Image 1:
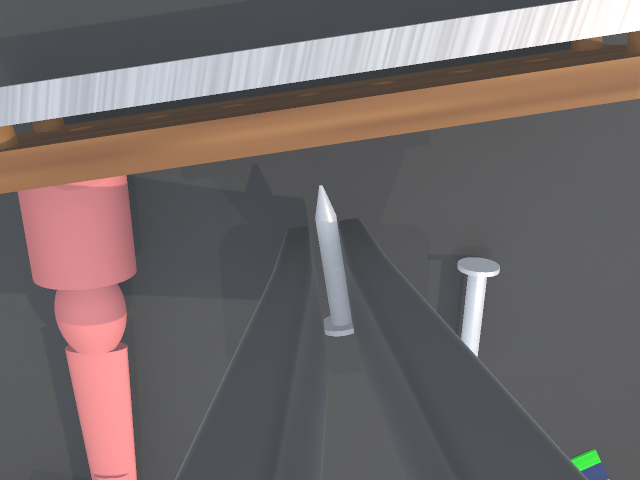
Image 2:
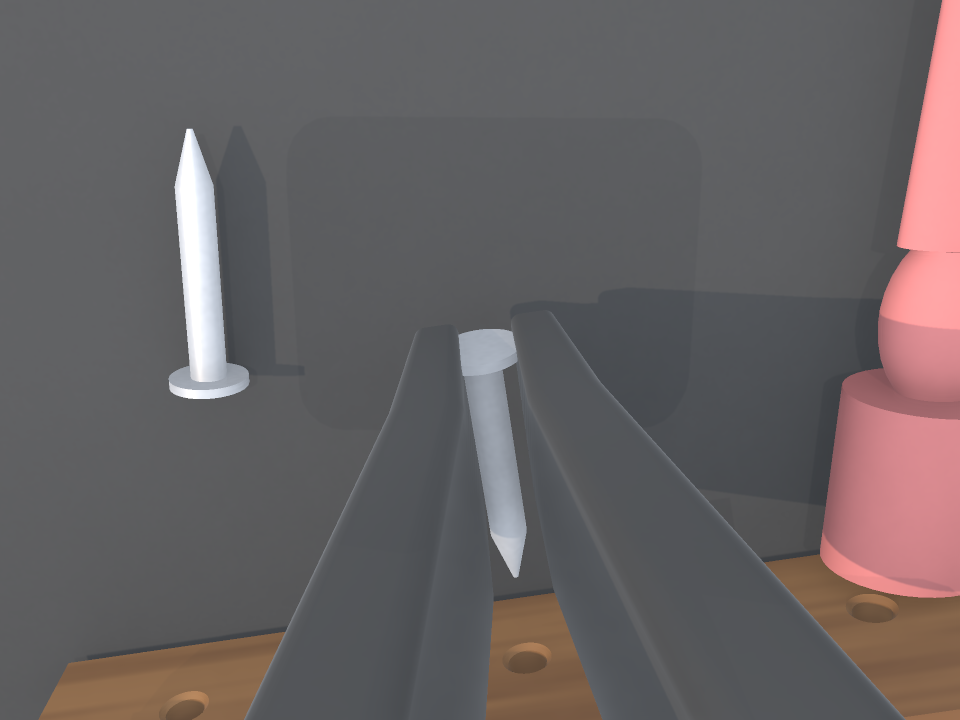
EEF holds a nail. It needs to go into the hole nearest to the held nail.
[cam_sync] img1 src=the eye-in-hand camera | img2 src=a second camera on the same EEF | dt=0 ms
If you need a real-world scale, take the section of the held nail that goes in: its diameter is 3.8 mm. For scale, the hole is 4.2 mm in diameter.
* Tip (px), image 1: [320, 185]
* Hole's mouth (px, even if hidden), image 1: [313, 128]
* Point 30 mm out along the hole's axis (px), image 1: [336, 289]
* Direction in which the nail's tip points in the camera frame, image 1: [-0.15, -0.95, -0.26]
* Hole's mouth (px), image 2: [526, 657]
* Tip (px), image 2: [515, 575]
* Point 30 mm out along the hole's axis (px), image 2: [489, 406]
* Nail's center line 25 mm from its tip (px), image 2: [482, 366]
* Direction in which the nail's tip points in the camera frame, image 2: [0.15, 0.90, 0.41]
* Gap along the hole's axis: 10.0 mm
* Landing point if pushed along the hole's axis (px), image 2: [527, 654]
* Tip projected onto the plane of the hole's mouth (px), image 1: [312, 128]

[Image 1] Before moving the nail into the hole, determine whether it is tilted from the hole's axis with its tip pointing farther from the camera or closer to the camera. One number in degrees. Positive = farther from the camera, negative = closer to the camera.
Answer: 5

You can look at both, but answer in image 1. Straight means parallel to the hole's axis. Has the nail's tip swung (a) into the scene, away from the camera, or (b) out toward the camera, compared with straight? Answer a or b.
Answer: a

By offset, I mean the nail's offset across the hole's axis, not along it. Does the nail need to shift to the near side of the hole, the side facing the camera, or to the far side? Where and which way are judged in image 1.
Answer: near

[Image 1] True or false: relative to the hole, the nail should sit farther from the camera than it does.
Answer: False

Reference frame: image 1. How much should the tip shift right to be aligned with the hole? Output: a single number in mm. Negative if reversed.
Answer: 0.1

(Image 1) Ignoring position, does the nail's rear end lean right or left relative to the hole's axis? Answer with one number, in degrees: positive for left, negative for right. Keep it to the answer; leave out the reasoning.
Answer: -1

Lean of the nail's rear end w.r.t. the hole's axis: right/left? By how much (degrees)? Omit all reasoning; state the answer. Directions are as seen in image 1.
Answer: Right, 1°

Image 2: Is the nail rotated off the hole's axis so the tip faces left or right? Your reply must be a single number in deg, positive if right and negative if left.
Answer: 1
